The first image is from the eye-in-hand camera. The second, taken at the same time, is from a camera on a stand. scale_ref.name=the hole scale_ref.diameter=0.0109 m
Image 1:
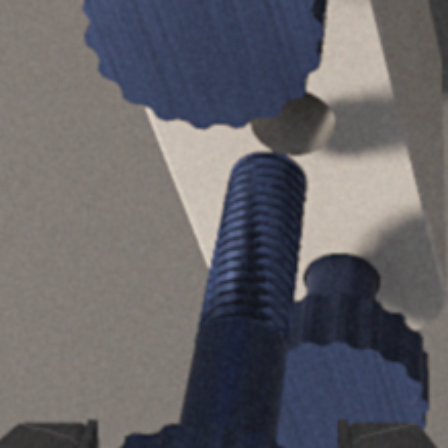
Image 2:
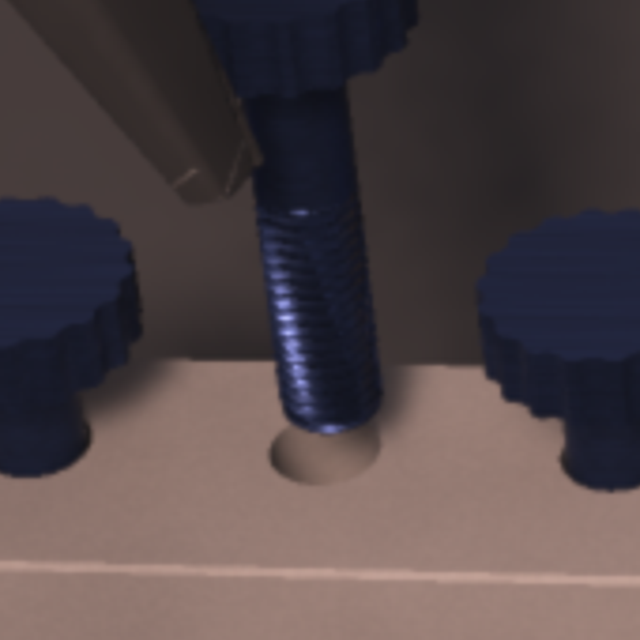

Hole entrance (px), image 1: (292, 122)
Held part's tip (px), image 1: (268, 179)
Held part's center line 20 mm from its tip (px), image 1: (248, 304)
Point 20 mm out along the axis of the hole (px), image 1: (275, 236)
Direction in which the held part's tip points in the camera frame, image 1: [0.08, -0.56, 0.83]
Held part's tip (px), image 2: (332, 404)
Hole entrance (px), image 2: (325, 449)
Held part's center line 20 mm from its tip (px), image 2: (311, 236)
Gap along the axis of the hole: 7.9 mm
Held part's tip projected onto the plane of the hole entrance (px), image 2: (340, 467)
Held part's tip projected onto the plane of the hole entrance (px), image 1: (275, 137)

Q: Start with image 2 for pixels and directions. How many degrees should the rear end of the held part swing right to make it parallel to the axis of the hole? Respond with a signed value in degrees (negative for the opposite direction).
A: 0

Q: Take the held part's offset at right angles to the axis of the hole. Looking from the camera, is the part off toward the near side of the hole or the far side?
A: Near side

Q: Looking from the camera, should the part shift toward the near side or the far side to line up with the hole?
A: Far side

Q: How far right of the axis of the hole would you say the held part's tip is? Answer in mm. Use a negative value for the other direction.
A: +1.2
